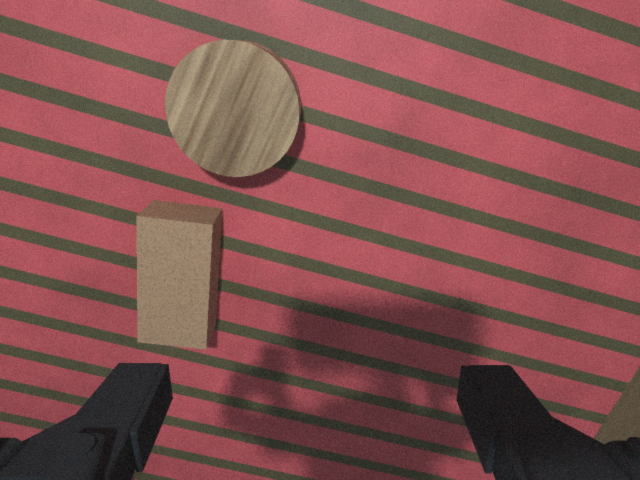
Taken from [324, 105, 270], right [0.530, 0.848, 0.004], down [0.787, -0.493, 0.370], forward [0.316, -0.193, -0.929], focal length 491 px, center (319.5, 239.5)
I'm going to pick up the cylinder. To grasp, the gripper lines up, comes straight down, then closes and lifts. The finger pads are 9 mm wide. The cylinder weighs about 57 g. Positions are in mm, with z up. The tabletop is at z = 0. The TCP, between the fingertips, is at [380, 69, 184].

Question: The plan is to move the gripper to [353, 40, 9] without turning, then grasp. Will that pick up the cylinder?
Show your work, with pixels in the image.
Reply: Open fingertips: [187, 160] and [300, 161]
Their height above the table: 9 mm
Way in: clear.
The fingers overlap it by 21 mm from their tips.
They only catch its edge, so the first finger pushes it aside.
Answer: No

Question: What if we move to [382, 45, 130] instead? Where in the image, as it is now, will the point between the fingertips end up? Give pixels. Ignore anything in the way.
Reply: [256, 311]

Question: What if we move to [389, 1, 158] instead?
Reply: [136, 444]

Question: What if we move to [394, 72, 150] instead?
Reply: [350, 333]
